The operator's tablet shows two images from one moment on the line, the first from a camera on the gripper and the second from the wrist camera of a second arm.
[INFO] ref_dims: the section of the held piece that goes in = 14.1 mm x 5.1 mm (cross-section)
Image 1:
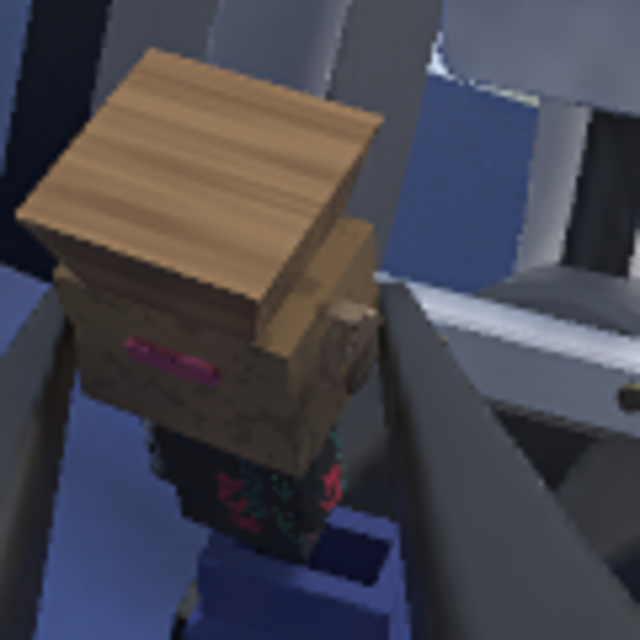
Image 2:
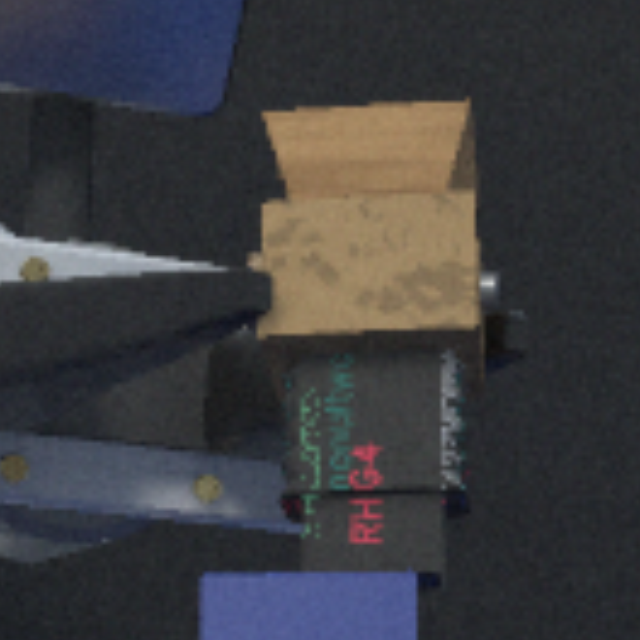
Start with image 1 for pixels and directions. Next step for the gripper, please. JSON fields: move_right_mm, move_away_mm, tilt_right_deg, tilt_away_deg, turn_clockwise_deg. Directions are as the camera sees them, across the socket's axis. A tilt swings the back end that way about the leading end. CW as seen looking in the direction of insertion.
{"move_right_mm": 6.0, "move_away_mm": -2.4, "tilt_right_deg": 4, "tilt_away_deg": 5, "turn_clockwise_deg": -6}
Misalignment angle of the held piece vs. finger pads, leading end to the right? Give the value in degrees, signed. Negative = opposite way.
4
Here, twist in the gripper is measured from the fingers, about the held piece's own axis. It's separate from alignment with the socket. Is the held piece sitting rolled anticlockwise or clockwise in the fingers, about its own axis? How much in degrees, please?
29 degrees clockwise
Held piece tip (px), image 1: [254, 524]
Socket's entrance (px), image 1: [313, 544]
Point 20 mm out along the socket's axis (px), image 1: [313, 411]
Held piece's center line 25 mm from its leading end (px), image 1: [231, 369]
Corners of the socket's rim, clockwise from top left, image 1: [255, 502], [394, 542], [373, 588], [232, 546]
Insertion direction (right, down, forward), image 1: [0.02, 0.75, 0.66]
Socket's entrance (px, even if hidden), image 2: [310, 588]
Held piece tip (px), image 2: [374, 582]
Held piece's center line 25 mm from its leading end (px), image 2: [375, 365]
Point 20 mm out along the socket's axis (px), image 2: [308, 403]
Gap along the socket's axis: 0.5 mm
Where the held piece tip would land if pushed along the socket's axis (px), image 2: [374, 587]
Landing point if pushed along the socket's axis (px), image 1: [254, 527]
